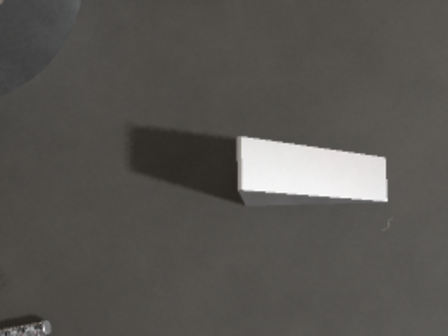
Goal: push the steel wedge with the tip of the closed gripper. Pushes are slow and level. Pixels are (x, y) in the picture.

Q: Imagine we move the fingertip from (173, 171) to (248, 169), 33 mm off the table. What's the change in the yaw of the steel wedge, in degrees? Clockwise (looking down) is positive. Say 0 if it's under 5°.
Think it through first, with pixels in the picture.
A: In the picture, it goes mostly right.
The center of mass is at (295, 176). Projected to the push's height, it's at (297, 168).
The push's line passes through the center of mass.
Pushing right, through the center of mass, slides it with almost no turn.
Answer: 0
